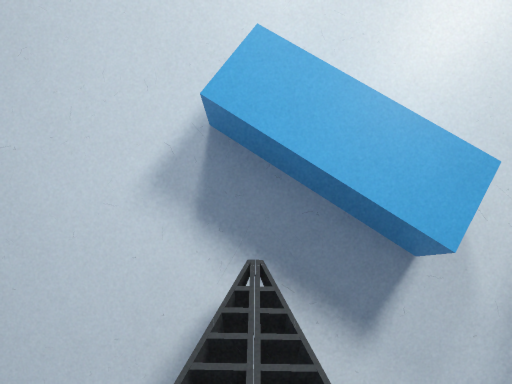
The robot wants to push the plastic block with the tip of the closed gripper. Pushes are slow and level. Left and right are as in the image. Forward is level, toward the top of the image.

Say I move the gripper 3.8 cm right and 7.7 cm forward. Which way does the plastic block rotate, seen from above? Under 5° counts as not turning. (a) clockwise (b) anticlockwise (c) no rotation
a
